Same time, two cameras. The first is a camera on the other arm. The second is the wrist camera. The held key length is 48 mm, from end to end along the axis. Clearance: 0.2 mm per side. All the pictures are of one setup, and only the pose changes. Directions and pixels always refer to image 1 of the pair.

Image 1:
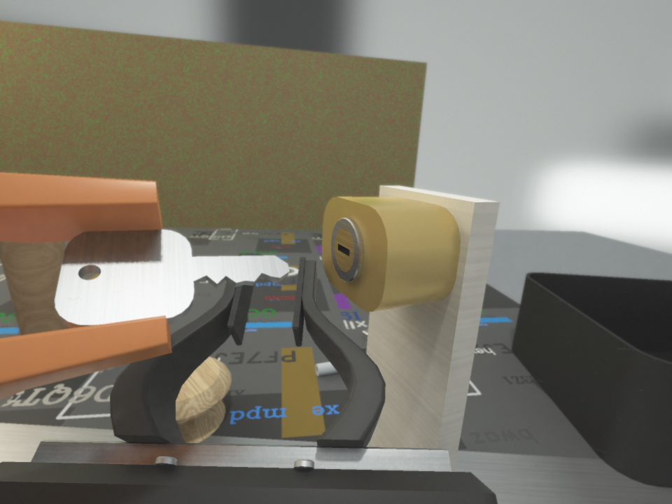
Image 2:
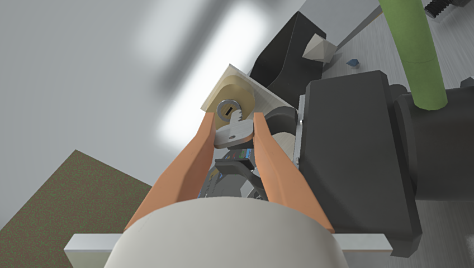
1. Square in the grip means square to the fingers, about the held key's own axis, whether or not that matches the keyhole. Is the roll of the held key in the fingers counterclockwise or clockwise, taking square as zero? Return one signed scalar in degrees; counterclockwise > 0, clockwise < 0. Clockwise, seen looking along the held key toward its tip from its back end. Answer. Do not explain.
19

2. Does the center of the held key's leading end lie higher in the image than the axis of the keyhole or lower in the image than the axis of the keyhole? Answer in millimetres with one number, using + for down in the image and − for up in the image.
4

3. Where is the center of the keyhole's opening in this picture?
x=343, y=249

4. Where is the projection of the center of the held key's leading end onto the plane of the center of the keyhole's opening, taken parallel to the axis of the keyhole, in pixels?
x=363, y=263

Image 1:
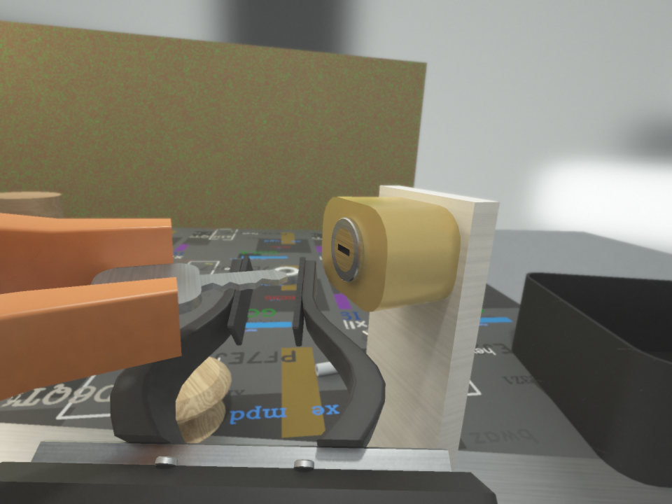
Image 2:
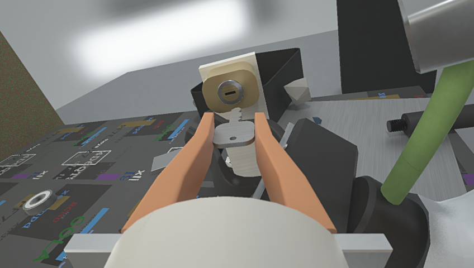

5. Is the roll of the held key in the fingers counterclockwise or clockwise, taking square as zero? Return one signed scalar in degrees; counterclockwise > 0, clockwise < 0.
9

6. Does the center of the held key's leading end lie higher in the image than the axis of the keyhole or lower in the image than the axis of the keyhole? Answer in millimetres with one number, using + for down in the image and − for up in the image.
7

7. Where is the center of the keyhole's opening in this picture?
x=343, y=249

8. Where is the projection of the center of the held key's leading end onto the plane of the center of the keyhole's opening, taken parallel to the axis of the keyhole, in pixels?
x=349, y=271

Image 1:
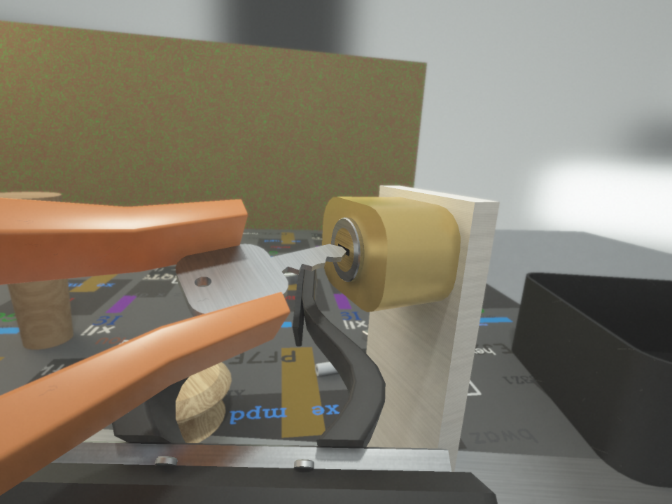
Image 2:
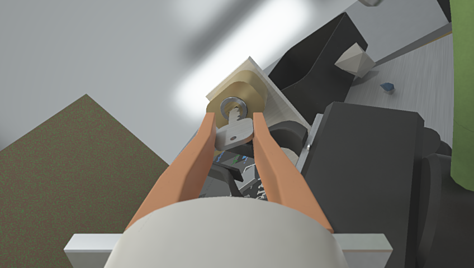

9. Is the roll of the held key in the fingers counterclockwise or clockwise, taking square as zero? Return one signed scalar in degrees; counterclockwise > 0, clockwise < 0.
23

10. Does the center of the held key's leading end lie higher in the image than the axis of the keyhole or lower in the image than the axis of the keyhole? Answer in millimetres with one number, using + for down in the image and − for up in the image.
1

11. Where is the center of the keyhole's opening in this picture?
x=343, y=249

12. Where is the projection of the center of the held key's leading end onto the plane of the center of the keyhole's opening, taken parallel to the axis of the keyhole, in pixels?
x=346, y=251

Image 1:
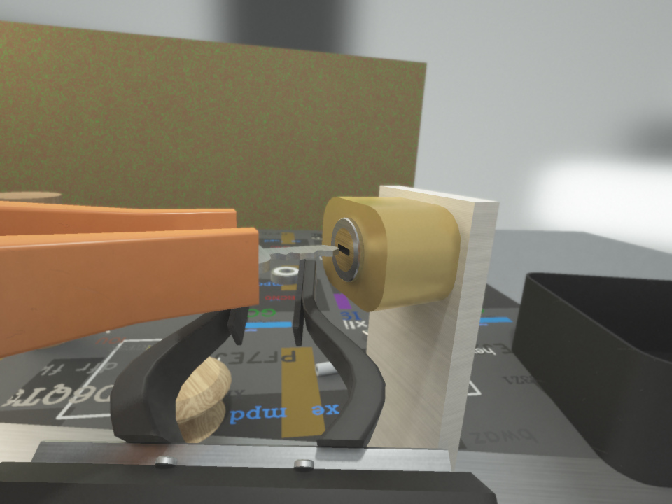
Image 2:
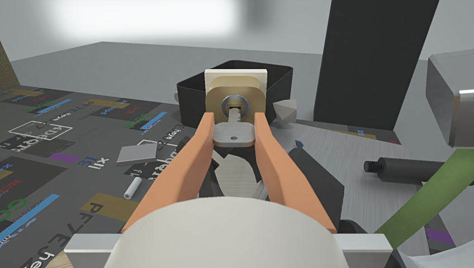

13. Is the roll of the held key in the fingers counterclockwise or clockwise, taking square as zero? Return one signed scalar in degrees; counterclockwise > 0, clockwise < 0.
0

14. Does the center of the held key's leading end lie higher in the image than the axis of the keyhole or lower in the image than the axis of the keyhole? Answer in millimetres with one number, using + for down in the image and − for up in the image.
0

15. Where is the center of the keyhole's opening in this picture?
x=343, y=249

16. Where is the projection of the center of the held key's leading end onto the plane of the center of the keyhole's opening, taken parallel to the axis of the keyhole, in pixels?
x=343, y=249

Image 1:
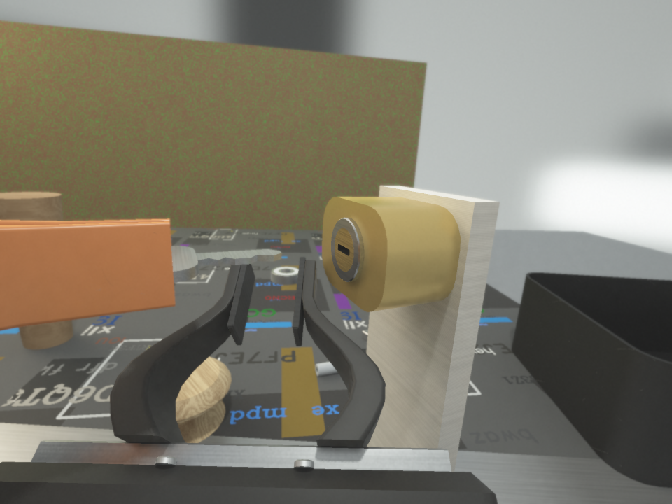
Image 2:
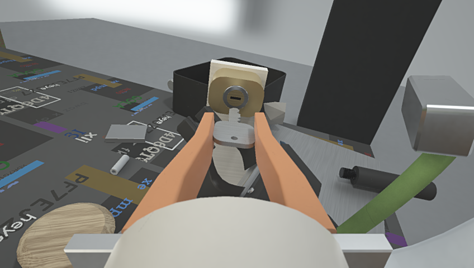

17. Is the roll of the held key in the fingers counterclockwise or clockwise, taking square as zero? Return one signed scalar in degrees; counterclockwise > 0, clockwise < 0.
-9

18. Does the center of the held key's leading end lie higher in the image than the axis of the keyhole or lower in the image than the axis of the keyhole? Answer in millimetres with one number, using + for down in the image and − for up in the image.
0

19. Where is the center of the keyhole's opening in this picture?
x=343, y=249

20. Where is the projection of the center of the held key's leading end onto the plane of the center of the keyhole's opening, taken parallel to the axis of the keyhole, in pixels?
x=343, y=250
